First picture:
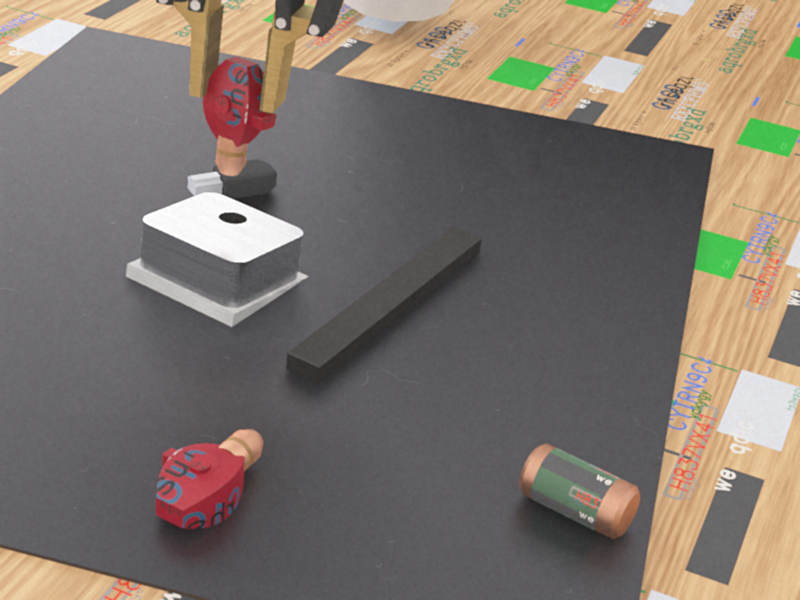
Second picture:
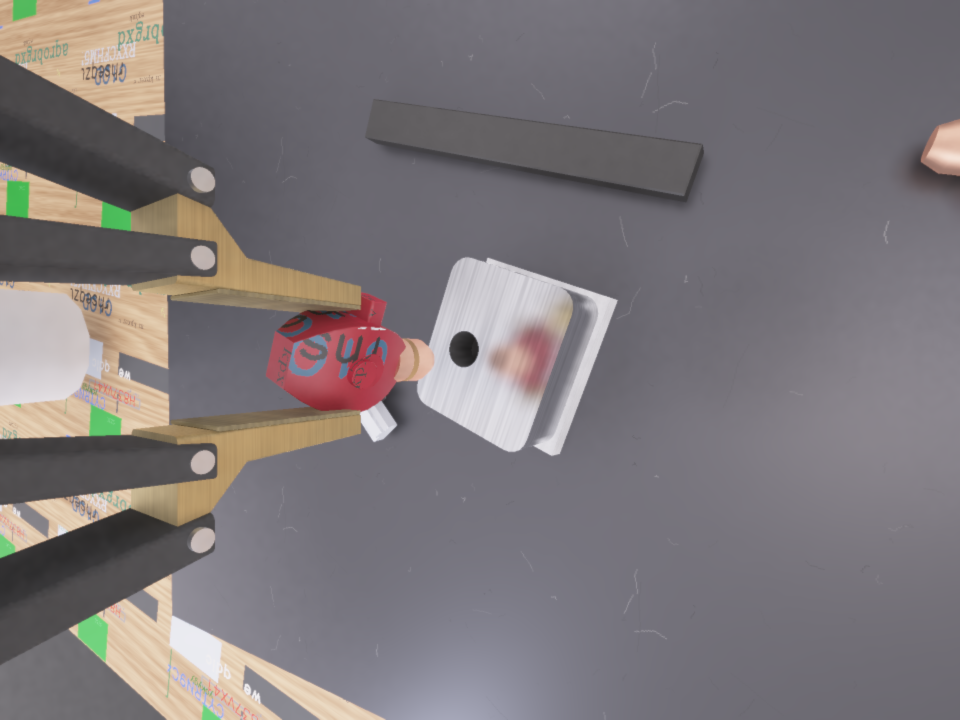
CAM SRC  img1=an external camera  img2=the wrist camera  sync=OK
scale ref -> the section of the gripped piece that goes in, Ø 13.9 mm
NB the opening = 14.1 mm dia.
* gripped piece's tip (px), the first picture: [229, 172]
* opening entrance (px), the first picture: [232, 218]
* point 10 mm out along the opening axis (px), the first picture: [234, 199]
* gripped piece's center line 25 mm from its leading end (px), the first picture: [235, 122]
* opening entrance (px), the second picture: [463, 349]
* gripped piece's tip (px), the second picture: [424, 359]
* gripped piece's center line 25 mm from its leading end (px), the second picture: [368, 359]
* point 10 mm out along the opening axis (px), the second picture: [447, 348]
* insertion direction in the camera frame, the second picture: [0.56, 0.00, 0.83]
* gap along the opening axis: 23.0 mm
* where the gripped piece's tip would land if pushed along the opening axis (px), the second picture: [463, 359]
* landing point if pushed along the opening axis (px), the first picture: [224, 216]
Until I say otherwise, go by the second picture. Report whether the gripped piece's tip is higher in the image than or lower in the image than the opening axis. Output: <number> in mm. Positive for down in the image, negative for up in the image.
+4.1
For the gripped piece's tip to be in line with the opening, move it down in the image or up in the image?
up
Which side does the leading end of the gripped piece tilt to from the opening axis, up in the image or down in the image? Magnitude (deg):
0.3° up
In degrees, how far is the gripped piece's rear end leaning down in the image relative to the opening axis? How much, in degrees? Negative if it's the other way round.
+0.3
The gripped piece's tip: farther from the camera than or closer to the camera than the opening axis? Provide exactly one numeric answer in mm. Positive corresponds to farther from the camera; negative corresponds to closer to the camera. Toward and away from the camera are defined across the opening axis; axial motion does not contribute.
-0.1
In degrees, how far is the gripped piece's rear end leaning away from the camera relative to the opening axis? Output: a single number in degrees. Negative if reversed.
+2.0
